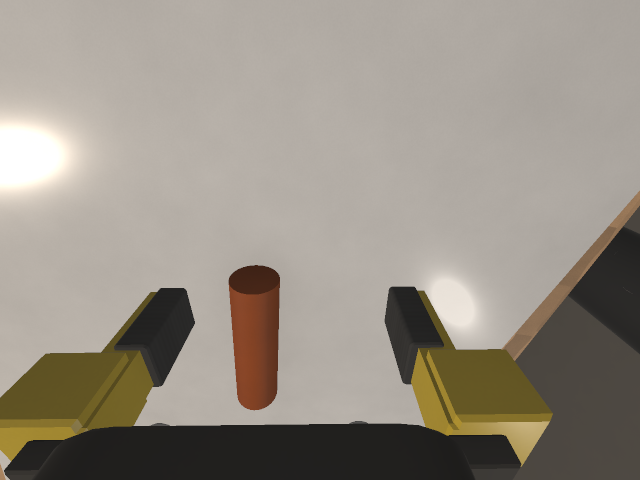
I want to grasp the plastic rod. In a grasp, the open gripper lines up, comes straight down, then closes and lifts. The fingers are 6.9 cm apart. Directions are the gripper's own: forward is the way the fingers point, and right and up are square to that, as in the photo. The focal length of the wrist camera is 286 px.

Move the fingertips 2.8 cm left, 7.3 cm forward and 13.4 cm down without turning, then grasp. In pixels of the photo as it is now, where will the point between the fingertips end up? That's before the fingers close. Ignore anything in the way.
[270, 376]

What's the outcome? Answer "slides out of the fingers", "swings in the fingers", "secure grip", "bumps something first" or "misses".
secure grip

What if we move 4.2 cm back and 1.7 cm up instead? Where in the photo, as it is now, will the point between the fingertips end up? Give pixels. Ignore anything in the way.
[267, 377]

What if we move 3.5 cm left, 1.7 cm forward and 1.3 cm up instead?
[199, 251]
